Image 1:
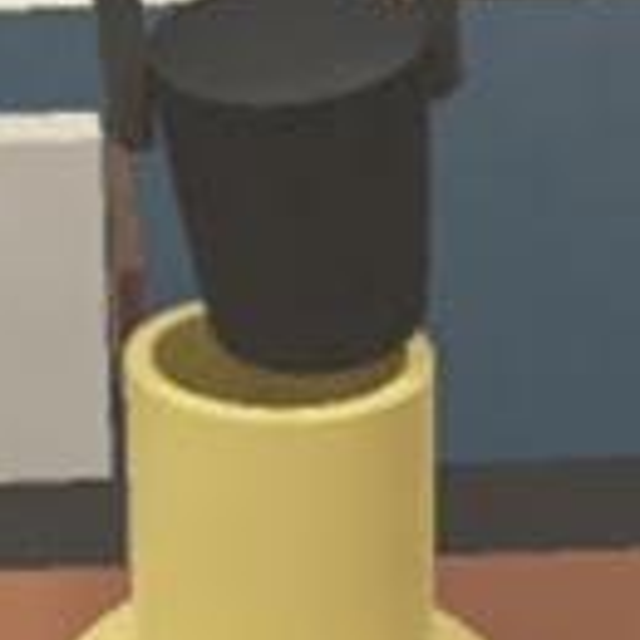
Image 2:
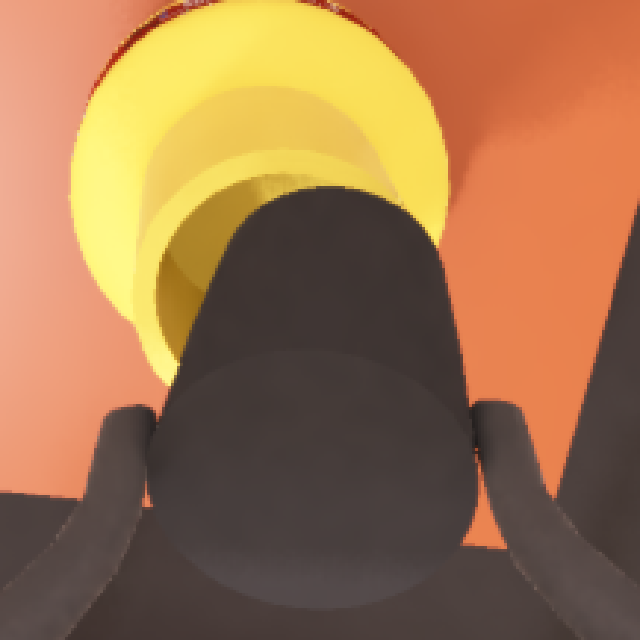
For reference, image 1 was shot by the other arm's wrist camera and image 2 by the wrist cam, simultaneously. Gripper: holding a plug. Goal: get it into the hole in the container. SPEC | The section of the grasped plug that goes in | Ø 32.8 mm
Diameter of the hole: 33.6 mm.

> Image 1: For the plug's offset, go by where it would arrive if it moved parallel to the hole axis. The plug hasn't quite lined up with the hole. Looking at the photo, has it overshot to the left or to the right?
It has overshot to the right.

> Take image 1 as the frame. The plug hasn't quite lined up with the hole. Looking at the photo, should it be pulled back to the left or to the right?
It should be pulled back to the left.

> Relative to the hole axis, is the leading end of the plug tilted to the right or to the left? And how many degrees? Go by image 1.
Right, 5.0°

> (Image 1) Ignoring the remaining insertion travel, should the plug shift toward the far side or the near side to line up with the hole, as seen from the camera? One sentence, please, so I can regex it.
It should shift toward the near side.

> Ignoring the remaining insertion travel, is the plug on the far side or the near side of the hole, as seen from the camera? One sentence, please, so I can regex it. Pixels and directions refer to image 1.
It is on the far side.

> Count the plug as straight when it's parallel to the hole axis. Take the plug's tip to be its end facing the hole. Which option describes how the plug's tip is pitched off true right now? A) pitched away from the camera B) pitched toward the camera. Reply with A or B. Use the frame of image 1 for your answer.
A
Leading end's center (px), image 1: (316,305)
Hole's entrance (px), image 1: (278,352)
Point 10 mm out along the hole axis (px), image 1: (277,279)
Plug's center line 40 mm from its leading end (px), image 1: (285,36)
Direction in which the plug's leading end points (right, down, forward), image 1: [0.14, 0.91, 0.38]
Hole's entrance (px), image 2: (283,297)
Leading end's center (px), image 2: (332,287)
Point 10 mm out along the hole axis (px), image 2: (288,324)
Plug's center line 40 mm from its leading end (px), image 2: (311,485)
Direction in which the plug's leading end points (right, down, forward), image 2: [0.06, -0.57, 0.82]
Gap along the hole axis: 4.7 mm
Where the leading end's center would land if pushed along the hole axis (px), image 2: (328,275)
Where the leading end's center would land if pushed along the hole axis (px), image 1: (316,339)
